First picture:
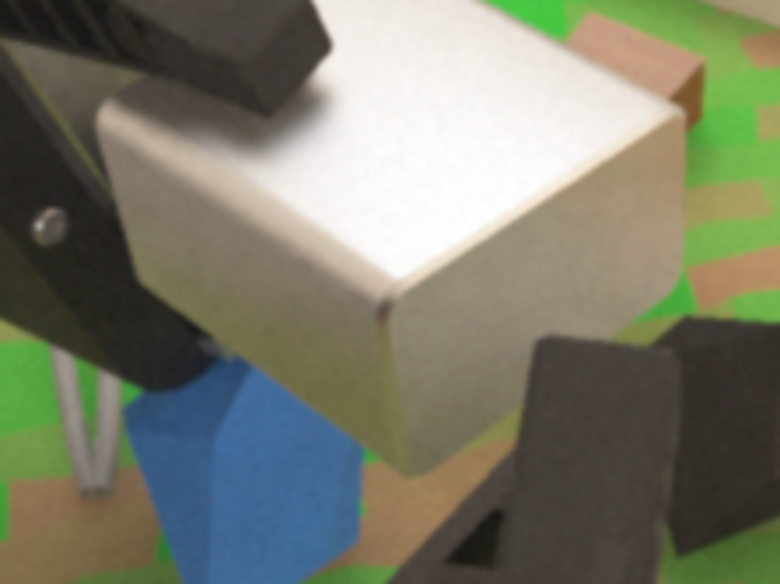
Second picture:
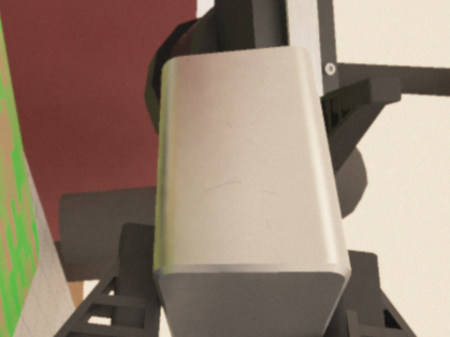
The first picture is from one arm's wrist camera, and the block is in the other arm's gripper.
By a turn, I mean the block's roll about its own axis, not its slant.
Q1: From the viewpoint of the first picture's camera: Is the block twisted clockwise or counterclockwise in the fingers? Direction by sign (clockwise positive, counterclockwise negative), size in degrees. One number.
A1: 15
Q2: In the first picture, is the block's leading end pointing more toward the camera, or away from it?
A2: toward
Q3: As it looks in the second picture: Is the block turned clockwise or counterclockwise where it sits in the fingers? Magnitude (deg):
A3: counterclockwise, 15°
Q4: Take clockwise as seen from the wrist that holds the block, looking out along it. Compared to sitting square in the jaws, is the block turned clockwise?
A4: no
